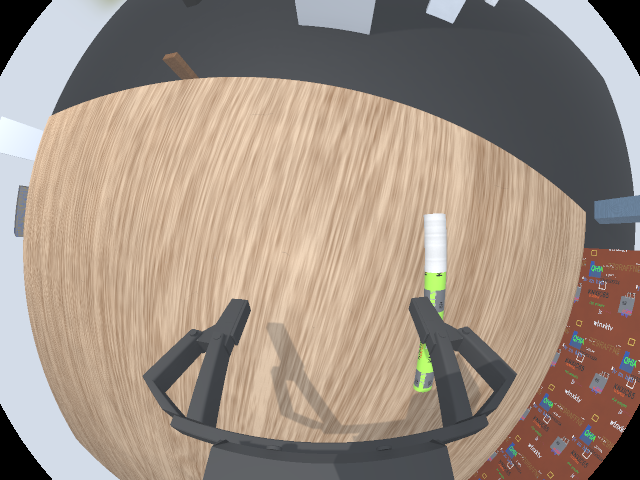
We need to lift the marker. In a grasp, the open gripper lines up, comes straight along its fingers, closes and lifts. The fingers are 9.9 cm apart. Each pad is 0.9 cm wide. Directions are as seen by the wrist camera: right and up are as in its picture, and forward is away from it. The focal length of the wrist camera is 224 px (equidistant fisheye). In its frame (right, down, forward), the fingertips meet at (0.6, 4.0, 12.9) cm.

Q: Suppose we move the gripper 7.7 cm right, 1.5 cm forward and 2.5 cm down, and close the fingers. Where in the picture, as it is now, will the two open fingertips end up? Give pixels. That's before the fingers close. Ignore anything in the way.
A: (367, 333) and (482, 318)

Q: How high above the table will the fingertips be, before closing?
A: 0.9 cm

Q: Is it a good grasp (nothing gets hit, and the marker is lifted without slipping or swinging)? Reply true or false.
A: true

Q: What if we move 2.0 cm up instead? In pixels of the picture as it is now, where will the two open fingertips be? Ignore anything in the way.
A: (248, 273) and (411, 271)

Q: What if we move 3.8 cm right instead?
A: (310, 307) and (458, 298)

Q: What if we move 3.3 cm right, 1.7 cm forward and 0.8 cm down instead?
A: (304, 310) and (439, 303)

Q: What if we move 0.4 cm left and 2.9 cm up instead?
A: (242, 259) and (406, 257)

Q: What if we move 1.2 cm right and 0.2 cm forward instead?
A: (268, 305) and (424, 301)
